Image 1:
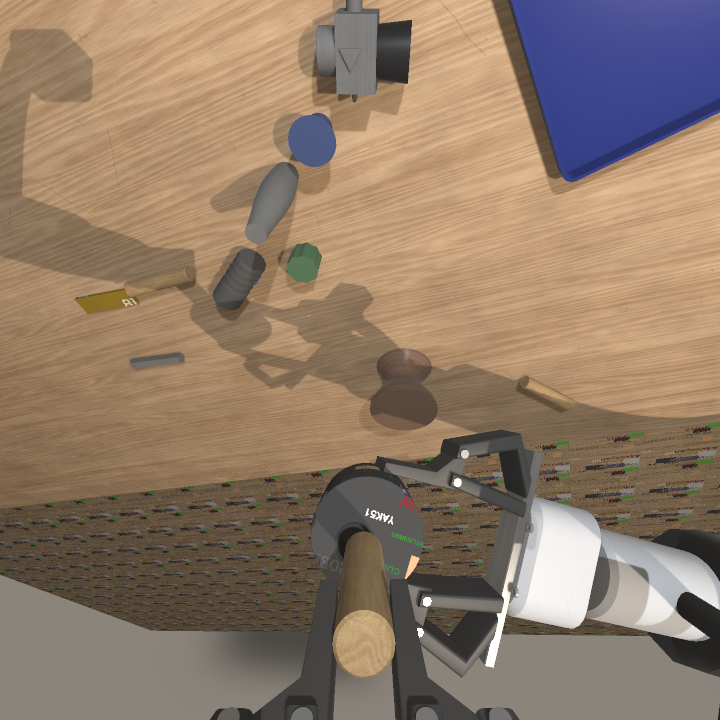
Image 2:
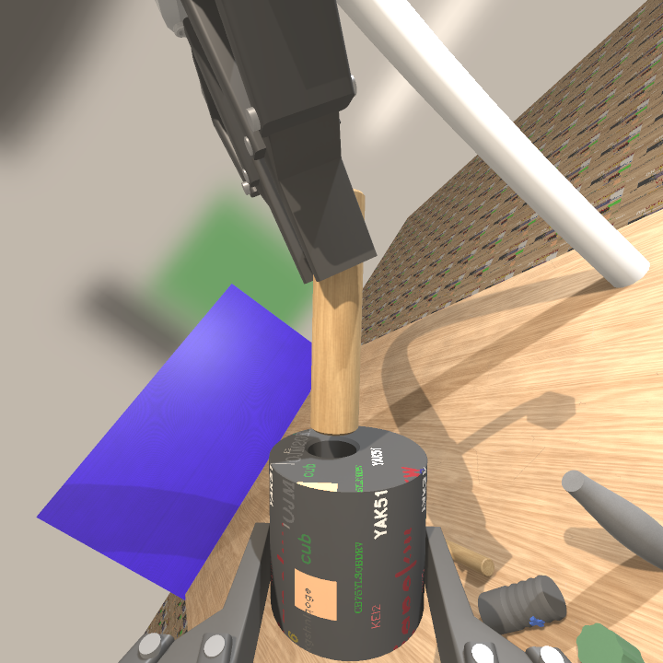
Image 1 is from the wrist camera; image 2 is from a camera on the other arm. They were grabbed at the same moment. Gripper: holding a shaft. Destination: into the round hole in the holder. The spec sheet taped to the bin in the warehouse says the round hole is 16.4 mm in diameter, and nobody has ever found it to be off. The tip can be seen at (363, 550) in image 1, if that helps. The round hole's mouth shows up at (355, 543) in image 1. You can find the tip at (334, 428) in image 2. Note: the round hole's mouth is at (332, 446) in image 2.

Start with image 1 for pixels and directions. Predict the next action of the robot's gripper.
Move the shaft 3.7 mm to the left. Then push it straight in.
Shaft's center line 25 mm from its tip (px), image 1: (363, 572)
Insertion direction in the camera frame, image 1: [0.00, 0.13, 0.99]
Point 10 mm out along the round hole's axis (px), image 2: (332, 417)
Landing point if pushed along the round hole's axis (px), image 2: (334, 450)
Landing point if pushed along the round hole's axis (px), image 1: (363, 544)
